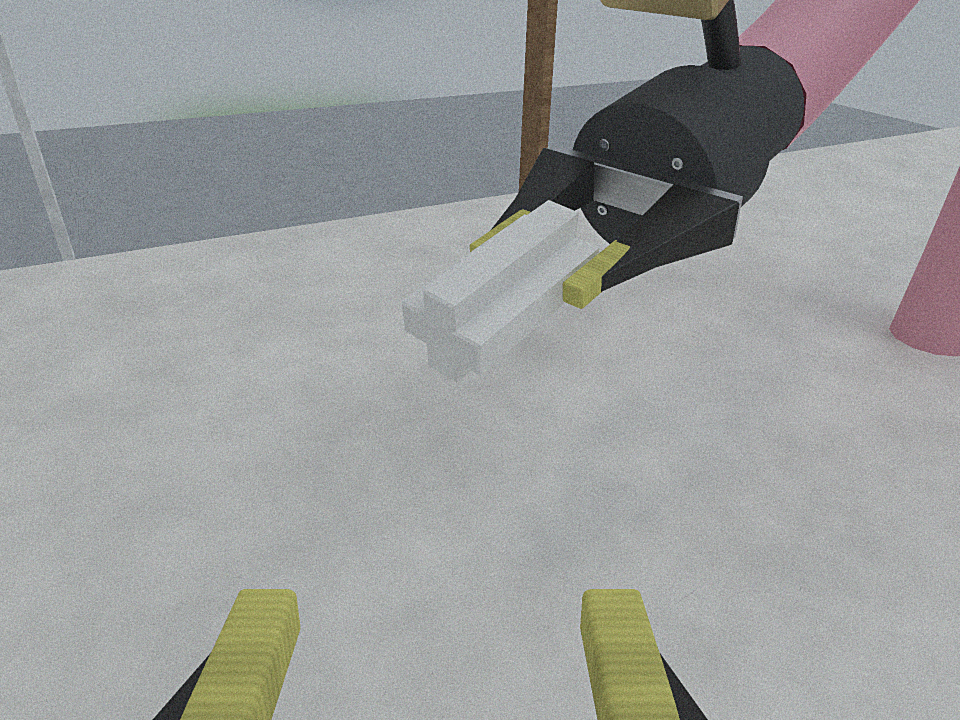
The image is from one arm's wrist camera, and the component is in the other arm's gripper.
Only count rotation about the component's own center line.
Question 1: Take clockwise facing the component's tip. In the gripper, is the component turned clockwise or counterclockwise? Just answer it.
Clockwise
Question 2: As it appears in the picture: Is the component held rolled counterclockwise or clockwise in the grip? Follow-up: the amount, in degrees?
6.0 deg clockwise
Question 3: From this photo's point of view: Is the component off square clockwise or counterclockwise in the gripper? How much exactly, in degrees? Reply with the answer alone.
6.0 deg clockwise
